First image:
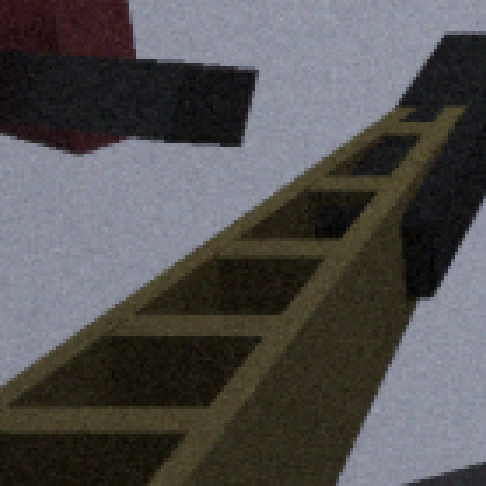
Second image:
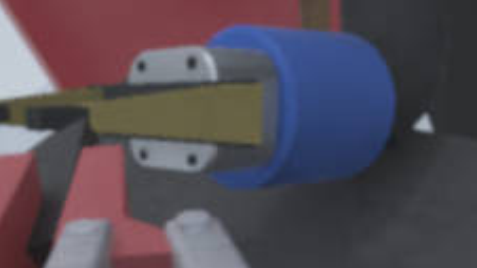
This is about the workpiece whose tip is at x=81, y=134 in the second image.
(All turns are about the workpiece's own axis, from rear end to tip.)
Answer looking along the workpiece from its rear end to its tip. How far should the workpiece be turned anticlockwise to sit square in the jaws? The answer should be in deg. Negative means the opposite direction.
-24

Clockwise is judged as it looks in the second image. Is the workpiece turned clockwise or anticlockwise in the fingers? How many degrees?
24 degrees anticlockwise

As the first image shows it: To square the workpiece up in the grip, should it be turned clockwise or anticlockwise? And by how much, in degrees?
24 degrees anticlockwise

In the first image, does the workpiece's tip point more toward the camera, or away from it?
Toward

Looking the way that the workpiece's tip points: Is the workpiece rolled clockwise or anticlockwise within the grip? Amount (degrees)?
24 degrees anticlockwise
